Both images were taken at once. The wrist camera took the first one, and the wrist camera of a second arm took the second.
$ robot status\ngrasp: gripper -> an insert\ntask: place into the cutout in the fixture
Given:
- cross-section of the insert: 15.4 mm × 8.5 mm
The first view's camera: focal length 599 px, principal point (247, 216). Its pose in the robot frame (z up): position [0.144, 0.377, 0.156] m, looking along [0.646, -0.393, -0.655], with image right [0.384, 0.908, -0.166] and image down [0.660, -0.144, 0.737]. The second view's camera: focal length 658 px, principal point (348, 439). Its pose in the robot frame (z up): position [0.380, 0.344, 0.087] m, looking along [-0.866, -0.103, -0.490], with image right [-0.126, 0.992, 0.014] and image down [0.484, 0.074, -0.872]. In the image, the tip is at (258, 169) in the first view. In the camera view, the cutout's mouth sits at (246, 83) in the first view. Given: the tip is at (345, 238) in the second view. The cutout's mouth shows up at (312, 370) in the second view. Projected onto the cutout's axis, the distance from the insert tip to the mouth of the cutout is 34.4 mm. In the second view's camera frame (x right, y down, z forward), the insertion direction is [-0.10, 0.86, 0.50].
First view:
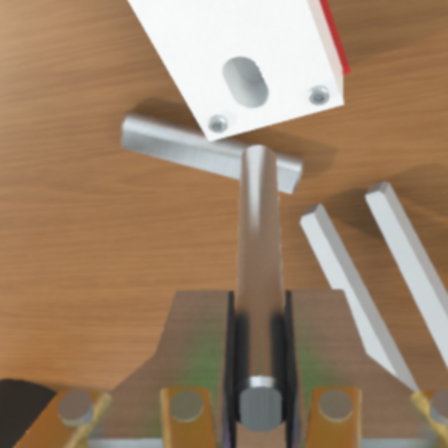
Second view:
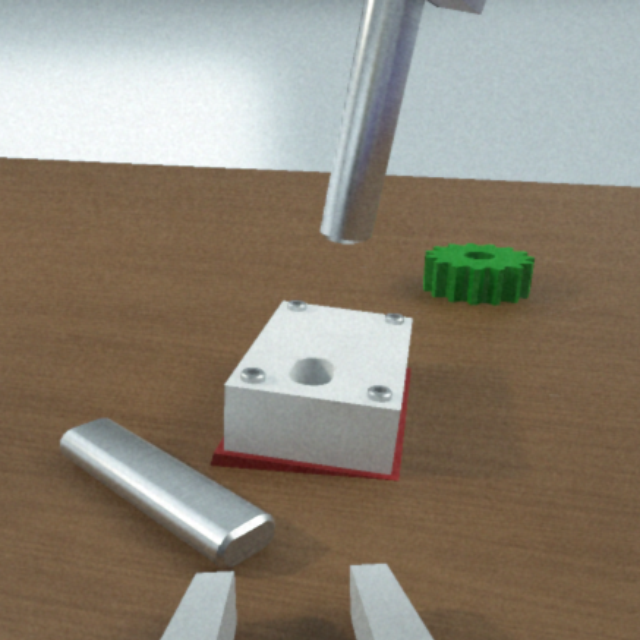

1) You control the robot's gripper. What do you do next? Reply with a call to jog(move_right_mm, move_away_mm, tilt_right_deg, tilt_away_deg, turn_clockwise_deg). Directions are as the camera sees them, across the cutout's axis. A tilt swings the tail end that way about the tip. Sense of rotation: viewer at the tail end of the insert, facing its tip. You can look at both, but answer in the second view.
jog(-5.1, 3.5, -7, -2, -21)
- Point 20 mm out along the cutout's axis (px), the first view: (238, 128)
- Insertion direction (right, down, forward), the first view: [0.09, -0.72, 0.68]
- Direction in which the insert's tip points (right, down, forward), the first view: [0.01, -0.66, 0.75]
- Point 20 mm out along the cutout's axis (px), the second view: (318, 294)
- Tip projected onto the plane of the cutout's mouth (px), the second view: (332, 378)
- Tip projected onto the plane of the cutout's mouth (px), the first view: (268, 86)
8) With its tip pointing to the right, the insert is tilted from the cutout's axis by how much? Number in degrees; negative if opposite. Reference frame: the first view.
-4
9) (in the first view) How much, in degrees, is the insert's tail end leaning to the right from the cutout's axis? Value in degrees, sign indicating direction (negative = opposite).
+4
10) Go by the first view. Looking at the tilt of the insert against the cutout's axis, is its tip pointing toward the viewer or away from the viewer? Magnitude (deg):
Away, 6°
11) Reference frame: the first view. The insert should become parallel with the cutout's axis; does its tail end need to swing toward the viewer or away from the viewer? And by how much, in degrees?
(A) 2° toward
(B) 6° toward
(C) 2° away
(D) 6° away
D
